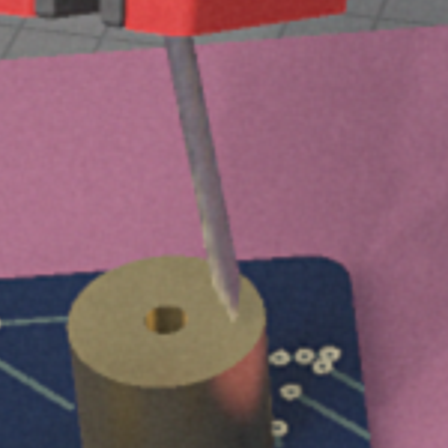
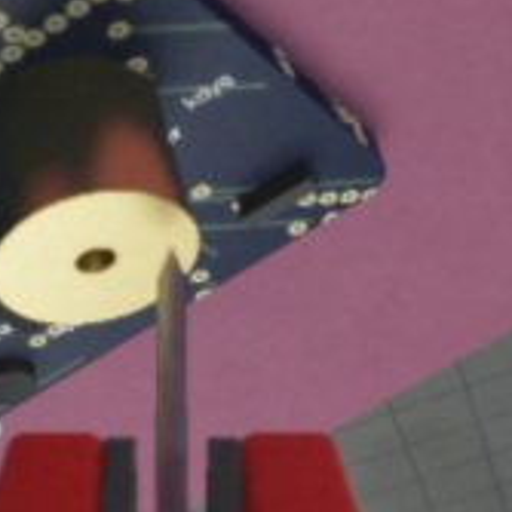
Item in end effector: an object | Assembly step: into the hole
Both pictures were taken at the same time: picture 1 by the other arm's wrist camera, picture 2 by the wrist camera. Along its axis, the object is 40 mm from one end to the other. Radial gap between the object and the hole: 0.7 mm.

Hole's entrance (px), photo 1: (165, 319)
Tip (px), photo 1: (234, 320)
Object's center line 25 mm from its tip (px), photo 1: (181, 55)
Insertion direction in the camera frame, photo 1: [0.09, 0.80, 0.59]
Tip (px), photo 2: (171, 247)
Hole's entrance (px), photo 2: (96, 260)
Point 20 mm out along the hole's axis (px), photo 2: (146, 472)
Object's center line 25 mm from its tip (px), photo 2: (171, 503)
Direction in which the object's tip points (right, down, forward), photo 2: [0.00, -0.69, 0.72]
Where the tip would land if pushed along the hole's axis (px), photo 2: (168, 235)
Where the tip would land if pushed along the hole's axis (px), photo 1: (235, 331)
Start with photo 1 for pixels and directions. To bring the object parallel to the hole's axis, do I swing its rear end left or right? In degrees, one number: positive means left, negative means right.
-5
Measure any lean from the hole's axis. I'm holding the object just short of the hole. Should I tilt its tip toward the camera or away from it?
Away from the camera.
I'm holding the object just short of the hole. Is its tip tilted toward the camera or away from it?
Toward the camera.
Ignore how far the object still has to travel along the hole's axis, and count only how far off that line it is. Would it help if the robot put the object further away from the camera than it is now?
Yes
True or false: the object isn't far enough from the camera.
True
